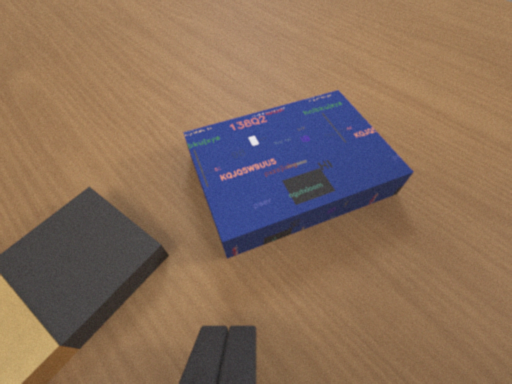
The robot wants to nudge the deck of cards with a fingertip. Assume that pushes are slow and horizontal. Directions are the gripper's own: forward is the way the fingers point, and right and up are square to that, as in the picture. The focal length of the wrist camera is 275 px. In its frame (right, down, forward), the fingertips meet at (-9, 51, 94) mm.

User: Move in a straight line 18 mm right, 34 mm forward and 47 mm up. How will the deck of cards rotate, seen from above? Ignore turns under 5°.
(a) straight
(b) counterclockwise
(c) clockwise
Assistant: c
